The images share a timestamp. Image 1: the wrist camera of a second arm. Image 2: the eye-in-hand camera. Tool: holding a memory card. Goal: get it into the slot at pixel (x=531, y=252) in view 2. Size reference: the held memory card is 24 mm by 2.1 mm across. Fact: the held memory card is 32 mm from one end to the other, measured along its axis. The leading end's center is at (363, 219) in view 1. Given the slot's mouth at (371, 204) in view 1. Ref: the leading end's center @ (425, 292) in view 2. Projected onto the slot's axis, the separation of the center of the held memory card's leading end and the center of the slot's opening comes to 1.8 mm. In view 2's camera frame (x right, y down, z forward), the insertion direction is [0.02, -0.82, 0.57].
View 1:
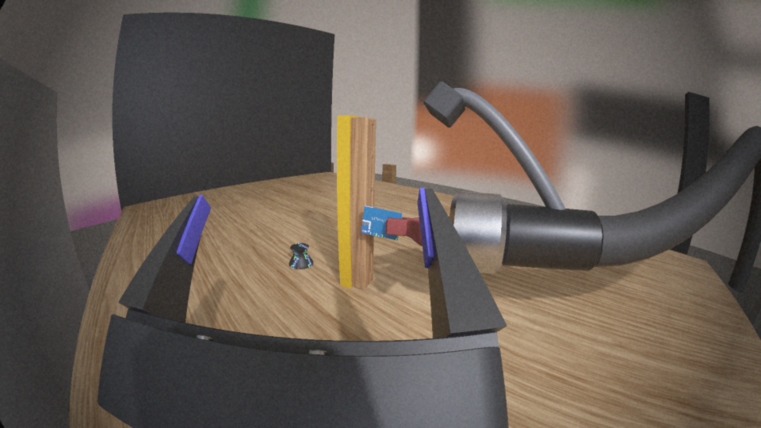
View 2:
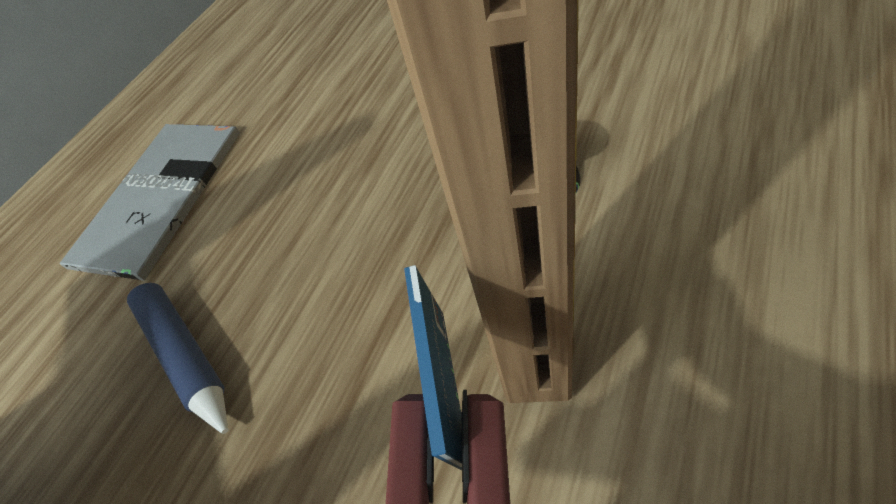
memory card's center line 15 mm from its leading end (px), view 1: (380, 223)
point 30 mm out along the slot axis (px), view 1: (403, 208)
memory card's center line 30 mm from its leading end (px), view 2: (452, 450)
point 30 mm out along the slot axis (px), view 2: (545, 420)
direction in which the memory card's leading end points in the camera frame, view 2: [-0.17, -0.86, 0.49]
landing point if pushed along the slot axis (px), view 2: (425, 284)
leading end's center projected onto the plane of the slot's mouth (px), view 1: (361, 219)
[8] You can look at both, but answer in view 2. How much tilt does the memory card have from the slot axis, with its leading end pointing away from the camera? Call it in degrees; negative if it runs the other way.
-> -6
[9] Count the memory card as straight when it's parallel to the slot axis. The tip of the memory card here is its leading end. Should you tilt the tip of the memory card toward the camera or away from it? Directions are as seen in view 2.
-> away
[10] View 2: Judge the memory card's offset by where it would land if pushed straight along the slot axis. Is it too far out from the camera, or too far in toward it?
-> Too far out from the camera, 11 mm.
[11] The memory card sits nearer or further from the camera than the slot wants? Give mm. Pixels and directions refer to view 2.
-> Further, 11 mm.
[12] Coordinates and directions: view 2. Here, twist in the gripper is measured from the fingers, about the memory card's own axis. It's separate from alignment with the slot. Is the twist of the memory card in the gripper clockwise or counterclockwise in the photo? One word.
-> counterclockwise
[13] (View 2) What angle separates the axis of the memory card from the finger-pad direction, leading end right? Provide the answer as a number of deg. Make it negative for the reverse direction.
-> -10
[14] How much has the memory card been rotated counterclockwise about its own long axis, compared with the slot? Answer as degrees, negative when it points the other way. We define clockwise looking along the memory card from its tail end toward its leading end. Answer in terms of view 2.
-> 1
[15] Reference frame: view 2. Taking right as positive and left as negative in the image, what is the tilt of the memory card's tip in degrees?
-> -11°
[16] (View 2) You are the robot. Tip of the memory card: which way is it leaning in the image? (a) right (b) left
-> b
